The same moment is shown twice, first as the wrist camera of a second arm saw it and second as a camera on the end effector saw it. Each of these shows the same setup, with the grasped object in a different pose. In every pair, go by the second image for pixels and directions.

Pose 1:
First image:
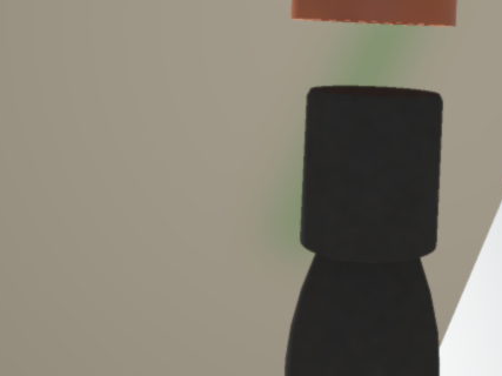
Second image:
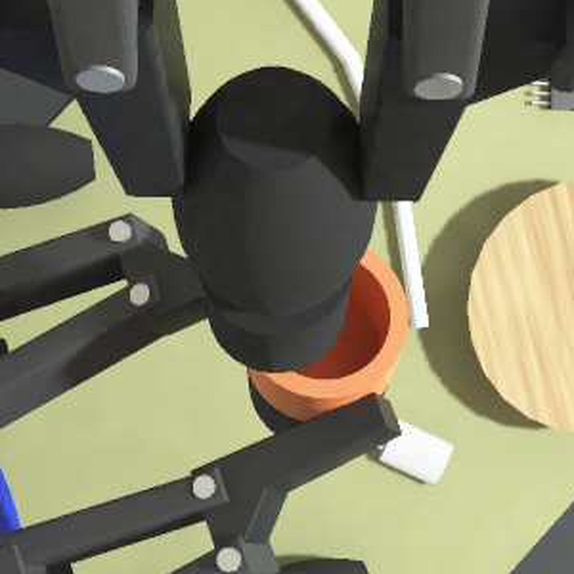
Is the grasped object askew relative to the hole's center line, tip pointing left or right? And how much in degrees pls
0°
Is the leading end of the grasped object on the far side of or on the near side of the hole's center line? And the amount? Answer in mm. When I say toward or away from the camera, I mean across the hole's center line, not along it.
near side, 2.6 mm
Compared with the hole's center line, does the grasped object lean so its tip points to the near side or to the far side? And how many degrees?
0°
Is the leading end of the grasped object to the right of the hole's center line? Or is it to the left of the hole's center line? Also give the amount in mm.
left, 9.1 mm

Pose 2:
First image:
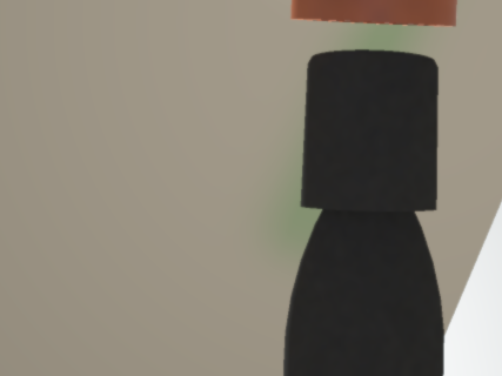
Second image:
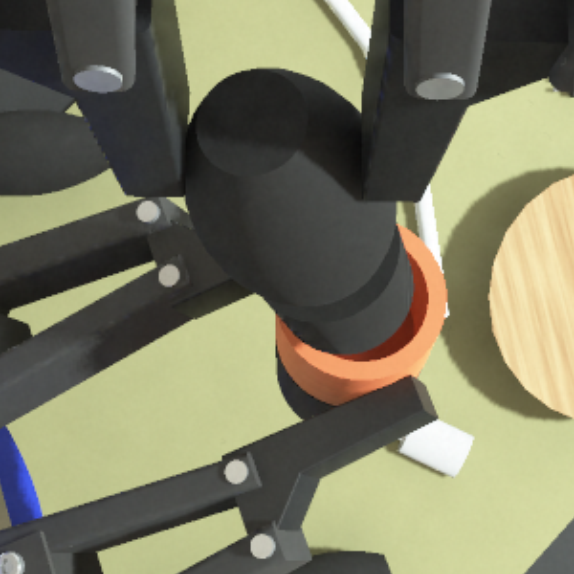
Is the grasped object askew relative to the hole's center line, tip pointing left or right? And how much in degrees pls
right, 10°
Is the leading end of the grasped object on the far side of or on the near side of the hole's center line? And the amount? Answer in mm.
near side, 1.4 mm
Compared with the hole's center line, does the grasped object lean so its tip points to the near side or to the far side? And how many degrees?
far side, 5°
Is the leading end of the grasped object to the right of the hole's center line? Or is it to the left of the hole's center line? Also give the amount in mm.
left, 3.1 mm
